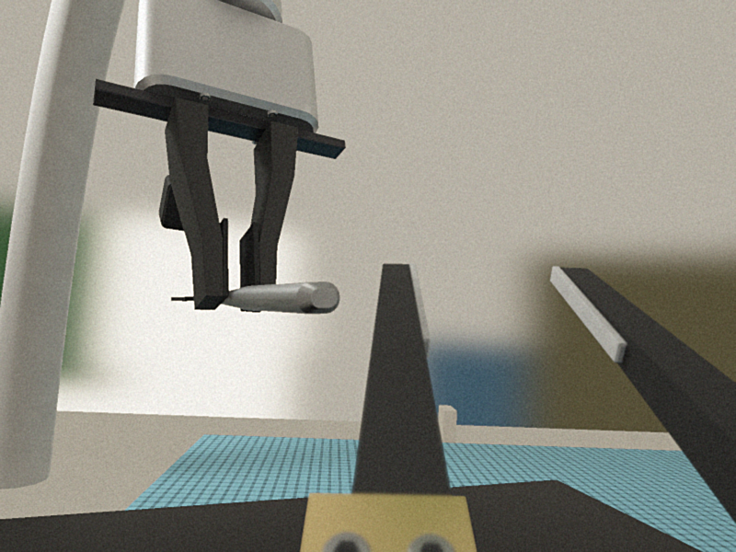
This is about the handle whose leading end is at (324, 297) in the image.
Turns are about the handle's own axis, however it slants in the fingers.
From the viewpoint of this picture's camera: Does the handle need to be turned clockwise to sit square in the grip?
Yes
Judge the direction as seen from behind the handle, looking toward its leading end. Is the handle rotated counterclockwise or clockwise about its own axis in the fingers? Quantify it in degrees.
Clockwise, 5°
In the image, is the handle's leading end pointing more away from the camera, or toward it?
Toward
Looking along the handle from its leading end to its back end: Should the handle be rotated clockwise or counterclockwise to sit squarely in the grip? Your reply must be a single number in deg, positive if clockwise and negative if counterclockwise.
5
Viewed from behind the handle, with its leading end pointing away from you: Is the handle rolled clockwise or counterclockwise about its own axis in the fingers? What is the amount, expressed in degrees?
Clockwise, 5°
